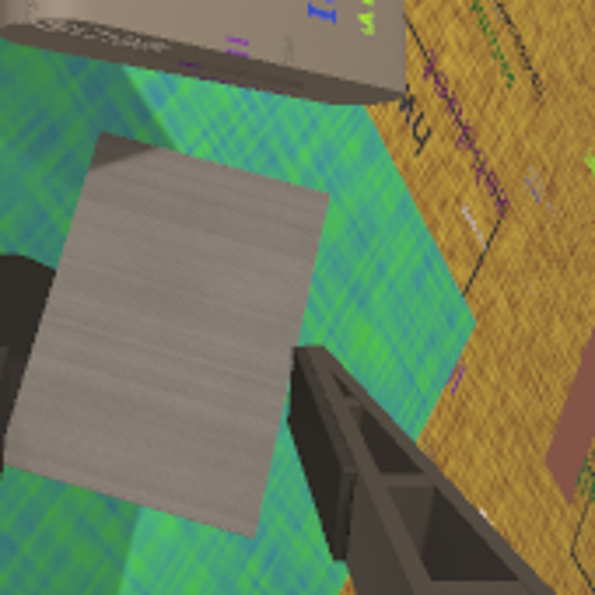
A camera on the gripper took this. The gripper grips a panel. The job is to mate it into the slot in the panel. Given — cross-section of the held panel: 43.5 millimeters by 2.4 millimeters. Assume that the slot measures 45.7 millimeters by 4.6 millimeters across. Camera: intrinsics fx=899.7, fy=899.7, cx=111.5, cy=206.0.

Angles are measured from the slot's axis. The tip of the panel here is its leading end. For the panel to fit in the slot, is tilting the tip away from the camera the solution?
No

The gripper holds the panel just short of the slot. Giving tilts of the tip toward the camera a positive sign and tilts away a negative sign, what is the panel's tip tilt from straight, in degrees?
-16°

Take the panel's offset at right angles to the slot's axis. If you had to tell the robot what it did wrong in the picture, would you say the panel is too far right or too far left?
I'd say it's too far left.

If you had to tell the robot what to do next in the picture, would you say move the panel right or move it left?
I'd say move it right.

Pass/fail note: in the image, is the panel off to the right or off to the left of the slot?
Off to the left

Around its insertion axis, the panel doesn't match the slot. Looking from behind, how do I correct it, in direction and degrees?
Clockwise by 39°

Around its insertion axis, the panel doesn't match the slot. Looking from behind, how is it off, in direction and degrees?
Counter-clockwise by 39°

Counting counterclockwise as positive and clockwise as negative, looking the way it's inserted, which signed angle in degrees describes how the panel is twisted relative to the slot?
39°

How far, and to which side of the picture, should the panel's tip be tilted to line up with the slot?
14° to the left

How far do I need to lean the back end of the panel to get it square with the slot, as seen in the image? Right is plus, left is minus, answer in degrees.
14°

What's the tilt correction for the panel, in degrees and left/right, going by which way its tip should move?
14° left
